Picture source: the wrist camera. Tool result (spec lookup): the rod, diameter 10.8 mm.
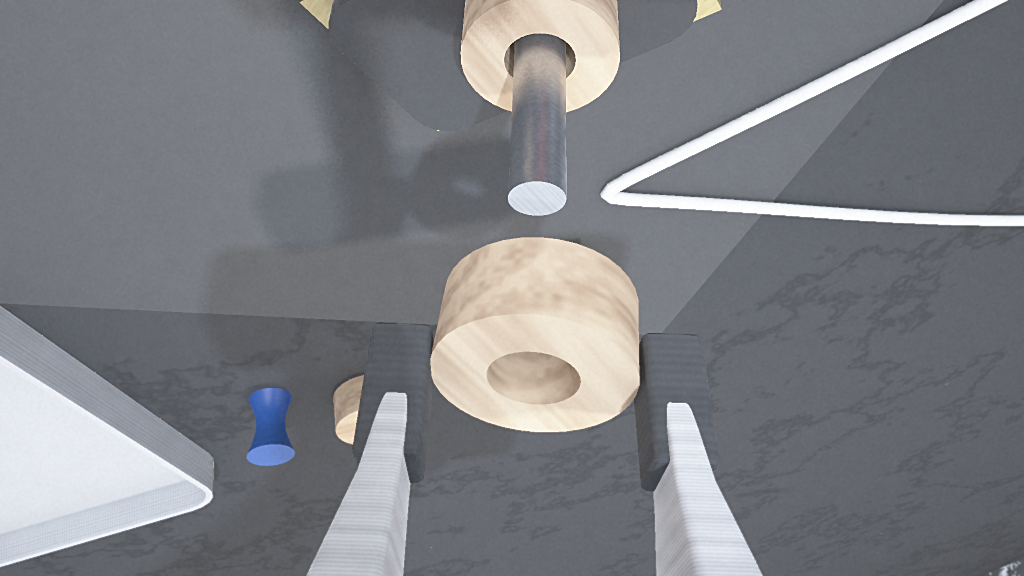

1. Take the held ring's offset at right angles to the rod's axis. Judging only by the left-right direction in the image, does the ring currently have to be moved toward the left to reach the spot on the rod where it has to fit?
Yes

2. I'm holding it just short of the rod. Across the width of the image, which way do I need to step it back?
To the left.

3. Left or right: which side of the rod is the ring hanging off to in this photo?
right

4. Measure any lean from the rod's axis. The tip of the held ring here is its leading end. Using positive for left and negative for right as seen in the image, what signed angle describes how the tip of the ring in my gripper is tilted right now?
-4°

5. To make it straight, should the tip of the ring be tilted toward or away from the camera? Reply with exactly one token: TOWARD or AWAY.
TOWARD

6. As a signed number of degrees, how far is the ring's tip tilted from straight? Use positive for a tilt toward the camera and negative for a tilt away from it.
-12°

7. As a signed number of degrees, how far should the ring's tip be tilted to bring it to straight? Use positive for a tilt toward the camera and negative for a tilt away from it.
+12°
